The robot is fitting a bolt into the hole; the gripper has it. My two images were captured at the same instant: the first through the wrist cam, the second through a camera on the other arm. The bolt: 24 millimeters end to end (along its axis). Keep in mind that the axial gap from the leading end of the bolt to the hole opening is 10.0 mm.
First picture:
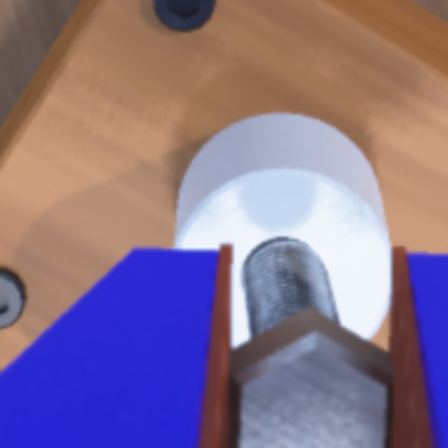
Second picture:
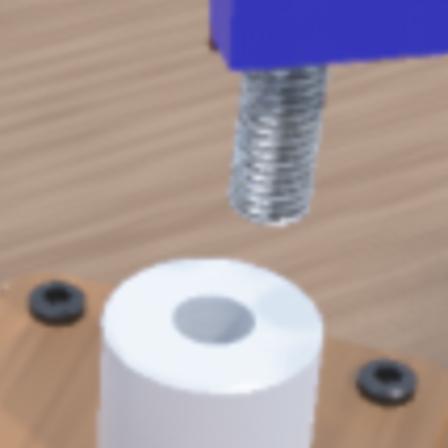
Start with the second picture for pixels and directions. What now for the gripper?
Tilt the bolt's back end 2° away from the viewer, pivoting on its tip. Move the bolt 3.3 mm to the left and 1.0 mm toward the viewer. Then push it straight in.
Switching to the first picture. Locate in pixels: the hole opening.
[282, 277]
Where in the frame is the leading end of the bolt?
[285, 280]
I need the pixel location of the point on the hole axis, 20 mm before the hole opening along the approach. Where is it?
[288, 388]
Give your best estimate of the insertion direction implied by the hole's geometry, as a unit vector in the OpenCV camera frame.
[-0.02, -0.18, 0.98]
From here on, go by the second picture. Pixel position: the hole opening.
[213, 319]
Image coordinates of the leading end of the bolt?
[268, 203]
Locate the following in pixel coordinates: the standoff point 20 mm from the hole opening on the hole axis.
[230, 86]
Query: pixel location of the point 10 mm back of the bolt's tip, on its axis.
[283, 86]
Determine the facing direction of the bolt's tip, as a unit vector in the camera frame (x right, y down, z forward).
[-0.08, 0.74, 0.67]
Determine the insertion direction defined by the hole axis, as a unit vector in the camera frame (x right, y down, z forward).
[-0.05, 0.77, 0.64]
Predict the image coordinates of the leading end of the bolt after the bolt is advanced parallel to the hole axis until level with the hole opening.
[258, 315]
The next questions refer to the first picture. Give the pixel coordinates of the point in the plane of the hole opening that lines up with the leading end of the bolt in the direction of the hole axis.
[283, 231]
